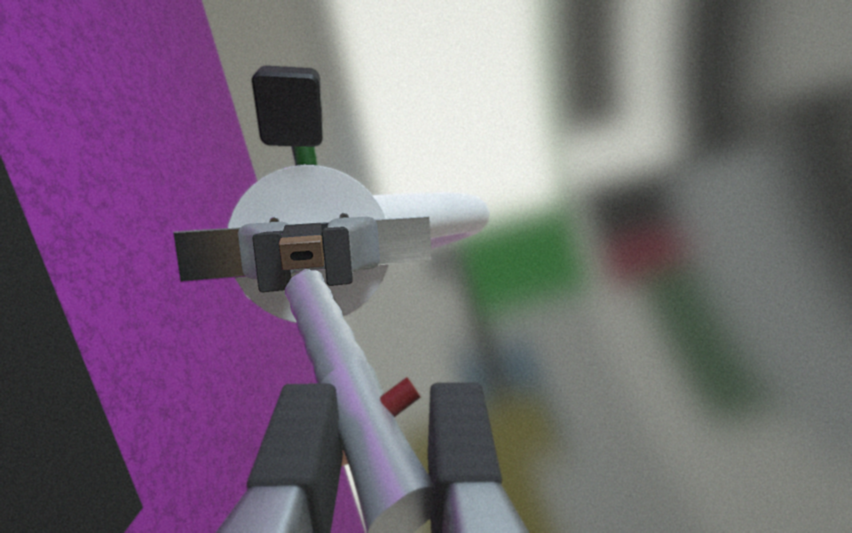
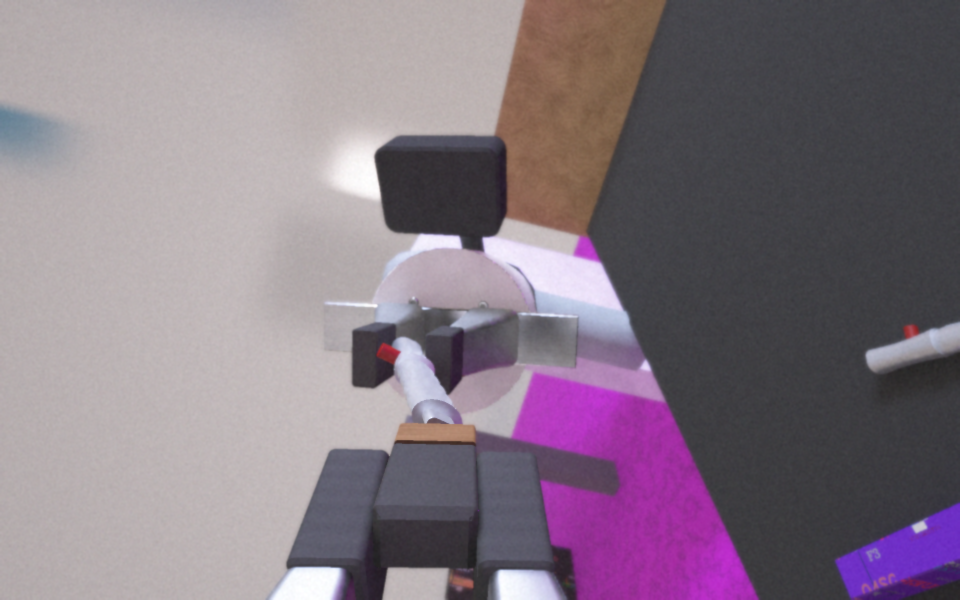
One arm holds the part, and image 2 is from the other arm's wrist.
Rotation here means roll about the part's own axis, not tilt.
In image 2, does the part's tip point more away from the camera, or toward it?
toward
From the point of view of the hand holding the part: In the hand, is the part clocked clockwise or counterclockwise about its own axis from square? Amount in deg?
counterclockwise, 26°
